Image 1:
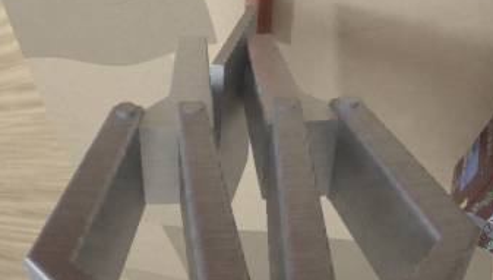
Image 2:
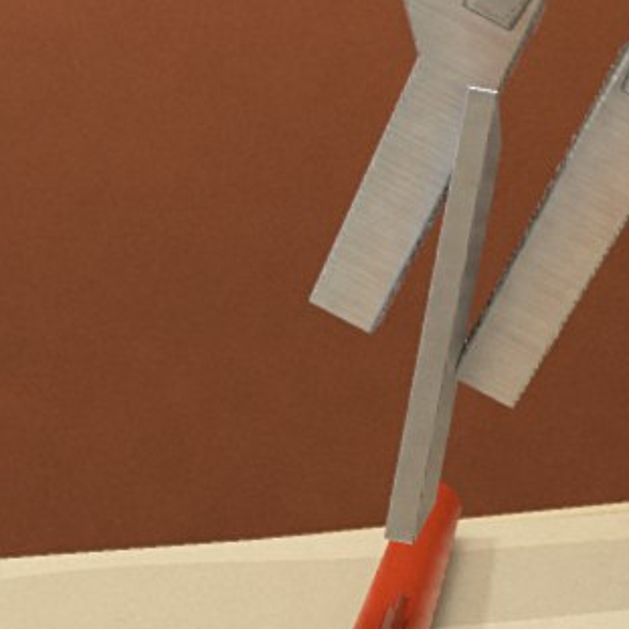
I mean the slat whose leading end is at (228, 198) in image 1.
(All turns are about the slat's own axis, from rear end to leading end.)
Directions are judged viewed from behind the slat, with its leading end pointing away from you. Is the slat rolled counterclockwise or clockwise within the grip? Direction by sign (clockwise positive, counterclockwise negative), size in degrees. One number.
17.3
